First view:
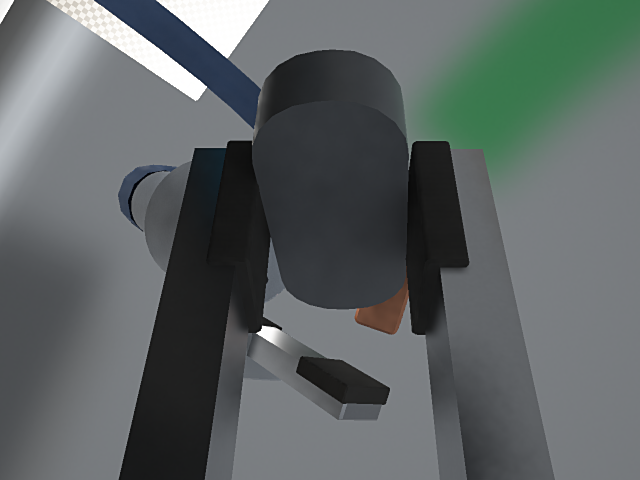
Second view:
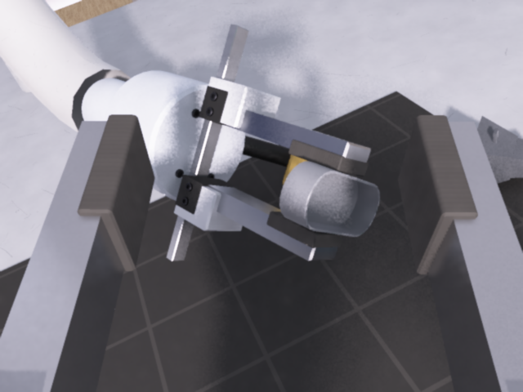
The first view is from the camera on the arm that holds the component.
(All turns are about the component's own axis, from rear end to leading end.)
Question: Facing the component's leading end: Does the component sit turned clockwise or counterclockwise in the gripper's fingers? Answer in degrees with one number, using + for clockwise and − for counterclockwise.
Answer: 5
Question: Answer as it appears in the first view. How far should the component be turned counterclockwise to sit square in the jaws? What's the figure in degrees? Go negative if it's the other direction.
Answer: -5
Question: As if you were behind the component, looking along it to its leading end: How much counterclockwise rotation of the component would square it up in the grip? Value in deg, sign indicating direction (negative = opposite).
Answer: -5
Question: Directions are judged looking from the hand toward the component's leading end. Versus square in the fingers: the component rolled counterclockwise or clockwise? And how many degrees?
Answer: counterclockwise, 5 degrees
